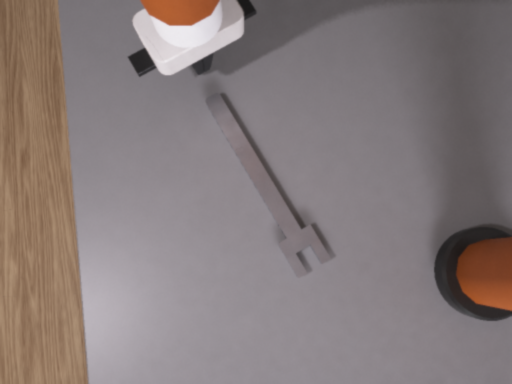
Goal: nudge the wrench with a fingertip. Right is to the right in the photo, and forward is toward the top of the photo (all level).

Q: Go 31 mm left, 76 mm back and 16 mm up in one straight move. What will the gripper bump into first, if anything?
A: Nothing
